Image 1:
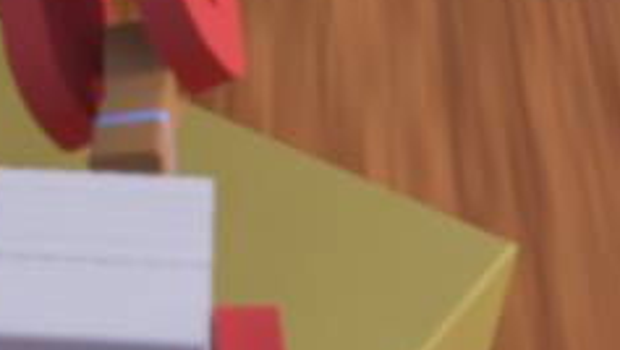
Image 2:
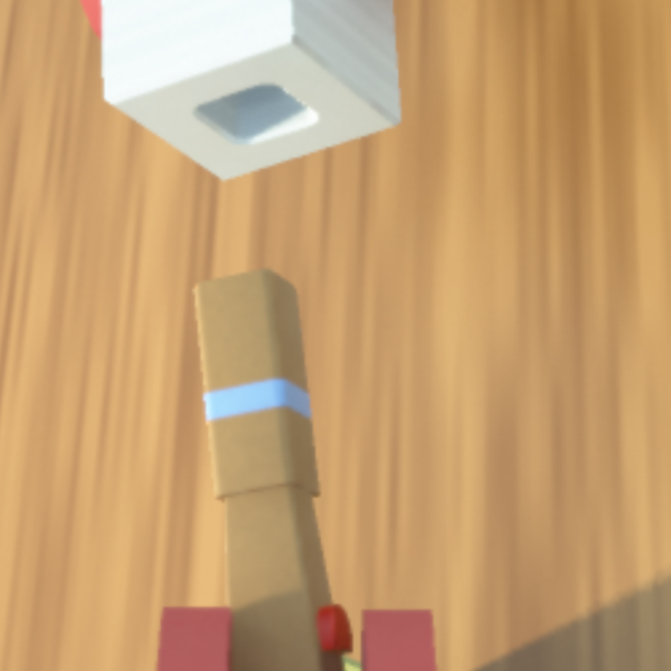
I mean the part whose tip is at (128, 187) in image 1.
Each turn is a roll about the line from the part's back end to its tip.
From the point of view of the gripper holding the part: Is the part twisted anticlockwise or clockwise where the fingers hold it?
Anticlockwise

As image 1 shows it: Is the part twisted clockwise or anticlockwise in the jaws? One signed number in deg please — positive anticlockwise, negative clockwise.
-20

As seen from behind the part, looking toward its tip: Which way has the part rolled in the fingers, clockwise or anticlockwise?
Anticlockwise
